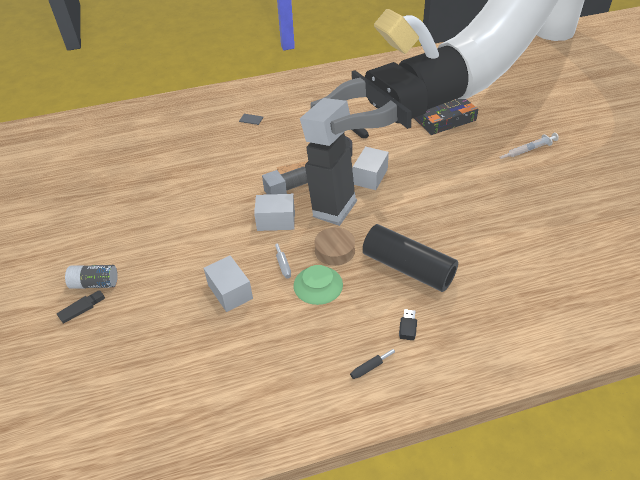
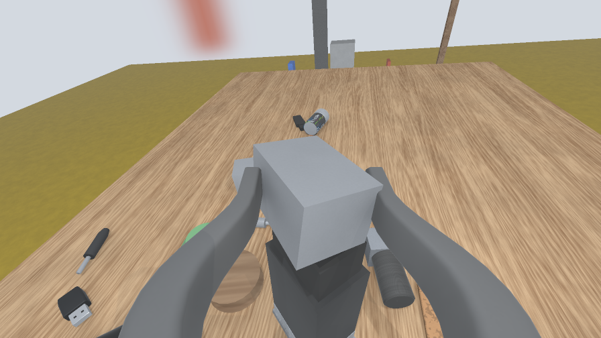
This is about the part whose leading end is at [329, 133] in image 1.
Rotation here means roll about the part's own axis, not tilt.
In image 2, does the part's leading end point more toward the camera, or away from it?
Away
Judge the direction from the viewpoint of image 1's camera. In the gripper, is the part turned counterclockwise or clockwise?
Counterclockwise
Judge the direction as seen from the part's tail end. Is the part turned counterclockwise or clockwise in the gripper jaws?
Counterclockwise
